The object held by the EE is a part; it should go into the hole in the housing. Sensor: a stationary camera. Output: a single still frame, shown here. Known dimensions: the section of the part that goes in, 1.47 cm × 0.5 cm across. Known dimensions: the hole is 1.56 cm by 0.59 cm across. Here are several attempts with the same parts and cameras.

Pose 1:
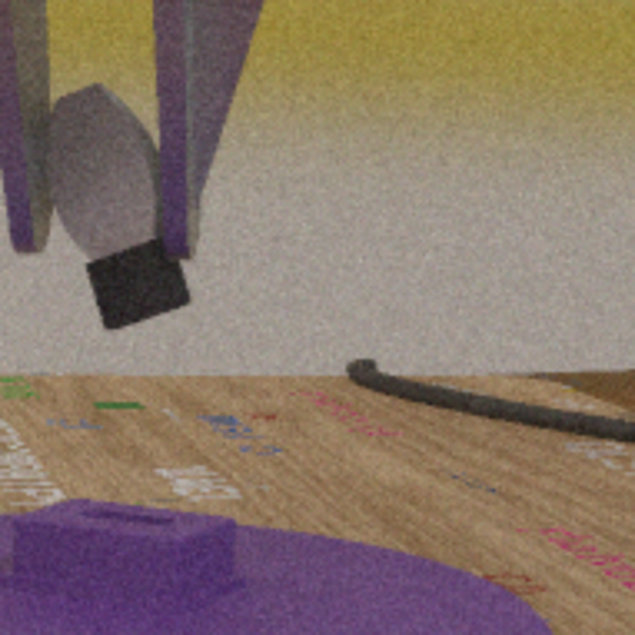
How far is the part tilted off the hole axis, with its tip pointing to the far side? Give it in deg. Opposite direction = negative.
-11

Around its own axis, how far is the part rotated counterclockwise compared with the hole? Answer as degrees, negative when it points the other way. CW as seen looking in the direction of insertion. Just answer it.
3

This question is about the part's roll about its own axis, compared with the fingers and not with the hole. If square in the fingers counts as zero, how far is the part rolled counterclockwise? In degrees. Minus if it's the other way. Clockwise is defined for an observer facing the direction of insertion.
-19
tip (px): (148, 317)
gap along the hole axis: 30.0 mm

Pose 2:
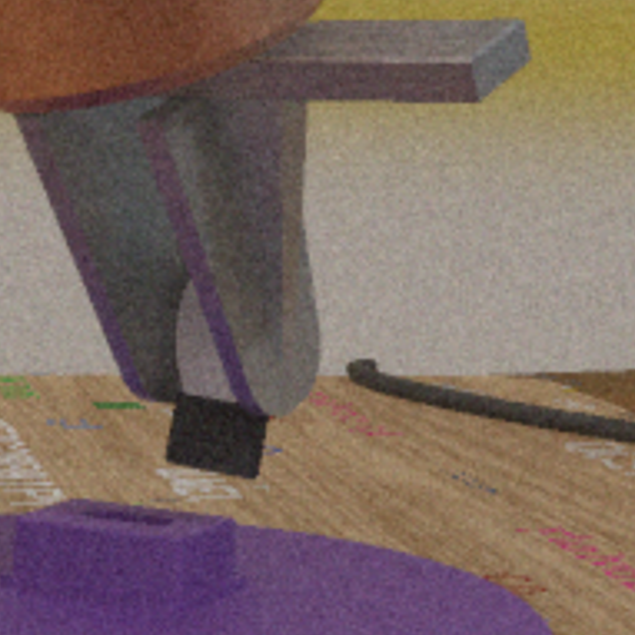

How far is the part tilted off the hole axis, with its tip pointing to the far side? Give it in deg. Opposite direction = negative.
-8

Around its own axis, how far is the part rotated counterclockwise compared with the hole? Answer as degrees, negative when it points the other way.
2

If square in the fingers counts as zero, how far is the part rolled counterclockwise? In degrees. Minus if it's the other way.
15
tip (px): (210, 471)
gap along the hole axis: 8.7 mm

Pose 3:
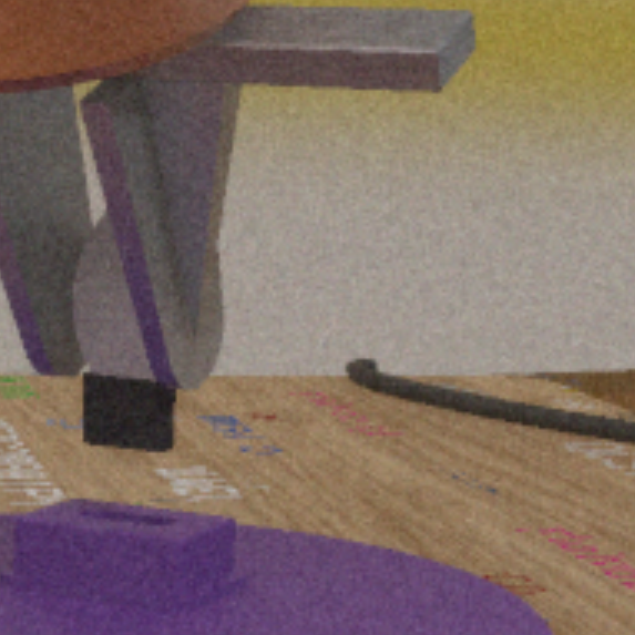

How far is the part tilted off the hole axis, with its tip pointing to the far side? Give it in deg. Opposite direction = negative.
0

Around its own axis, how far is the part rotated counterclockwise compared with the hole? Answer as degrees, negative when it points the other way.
0

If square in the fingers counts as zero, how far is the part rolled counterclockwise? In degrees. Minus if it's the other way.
0
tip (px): (127, 446)
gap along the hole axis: 11.0 mm

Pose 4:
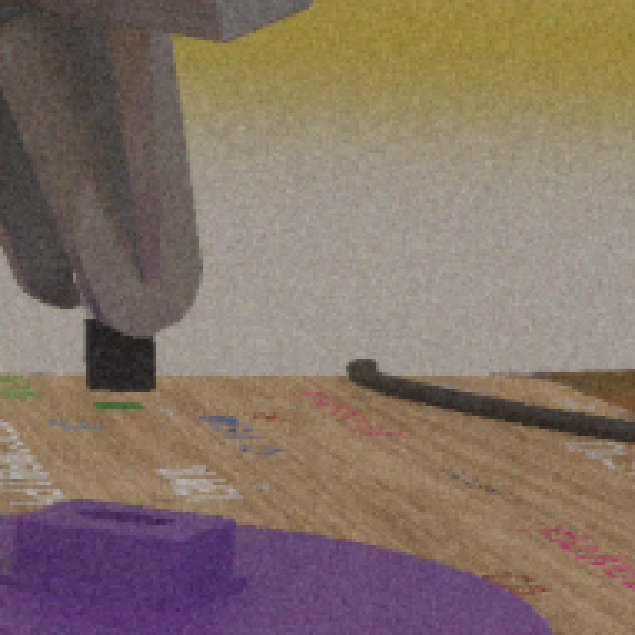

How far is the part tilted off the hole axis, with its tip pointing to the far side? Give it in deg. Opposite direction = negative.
-5

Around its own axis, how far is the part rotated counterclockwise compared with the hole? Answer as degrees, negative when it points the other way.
-29

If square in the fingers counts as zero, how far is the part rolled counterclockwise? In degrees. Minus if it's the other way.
0
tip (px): (121, 390)
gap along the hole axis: 19.6 mm

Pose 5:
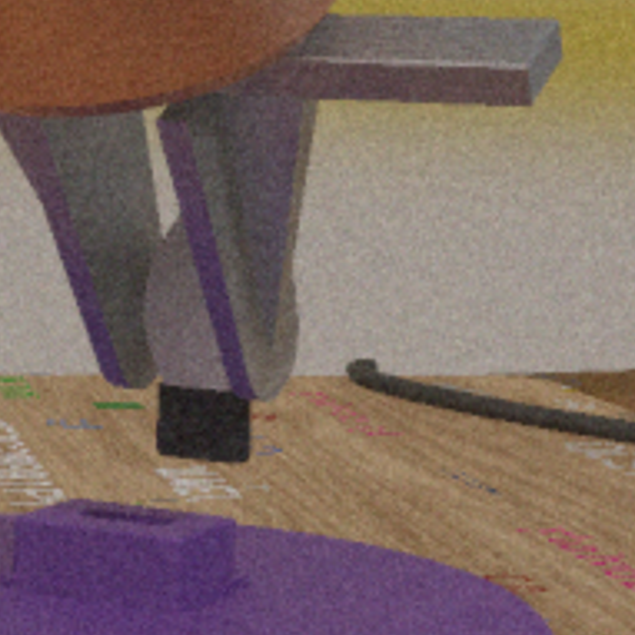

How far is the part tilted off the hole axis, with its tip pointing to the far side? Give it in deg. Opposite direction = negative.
2

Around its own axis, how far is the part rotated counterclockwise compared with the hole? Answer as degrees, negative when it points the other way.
0

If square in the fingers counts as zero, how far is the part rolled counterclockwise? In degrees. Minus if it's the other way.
0
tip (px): (203, 456)
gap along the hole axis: 10.7 mm

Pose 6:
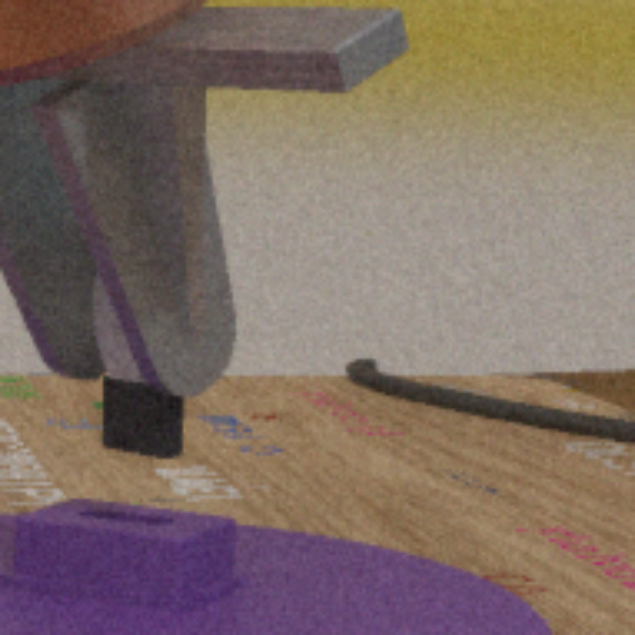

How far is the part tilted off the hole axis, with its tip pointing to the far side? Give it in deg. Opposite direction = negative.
0

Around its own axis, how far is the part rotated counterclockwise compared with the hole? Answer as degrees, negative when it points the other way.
-17

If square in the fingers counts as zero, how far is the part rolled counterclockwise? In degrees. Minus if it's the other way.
-2
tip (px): (141, 451)
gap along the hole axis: 10.4 mm

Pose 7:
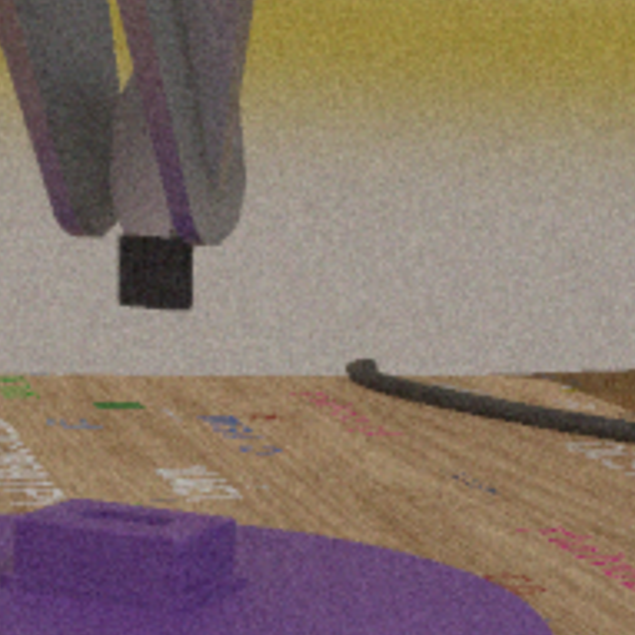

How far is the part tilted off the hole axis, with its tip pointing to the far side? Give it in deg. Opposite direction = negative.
-2

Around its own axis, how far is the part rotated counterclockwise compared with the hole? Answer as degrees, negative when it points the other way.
-25

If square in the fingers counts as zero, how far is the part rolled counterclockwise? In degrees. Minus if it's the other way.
-25
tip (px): (154, 307)
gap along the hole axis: 32.3 mm

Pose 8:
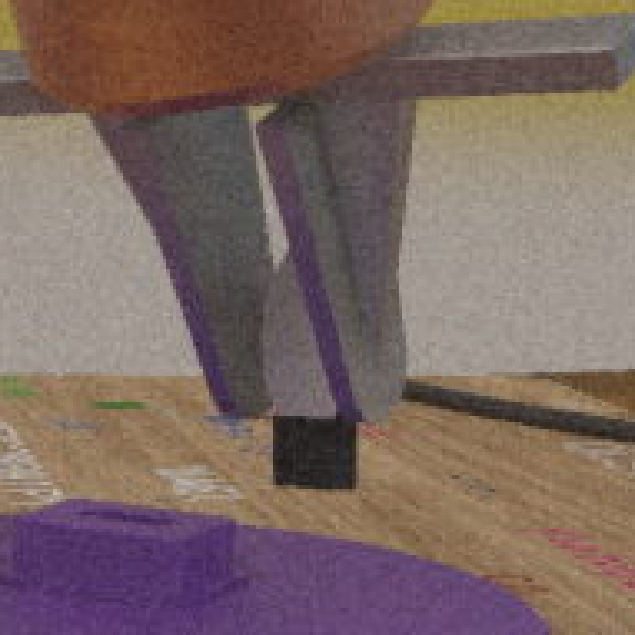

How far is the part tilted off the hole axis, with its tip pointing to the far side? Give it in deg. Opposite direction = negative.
-5

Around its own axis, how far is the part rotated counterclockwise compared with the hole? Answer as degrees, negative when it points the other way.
-17

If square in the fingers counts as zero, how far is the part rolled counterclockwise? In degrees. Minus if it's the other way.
-12
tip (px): (314, 487)
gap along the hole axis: 6.6 mm
